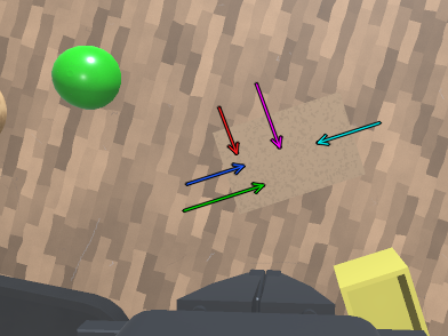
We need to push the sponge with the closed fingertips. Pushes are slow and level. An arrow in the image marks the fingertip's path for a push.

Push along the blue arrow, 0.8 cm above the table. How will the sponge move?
It slides along with almost no turn.
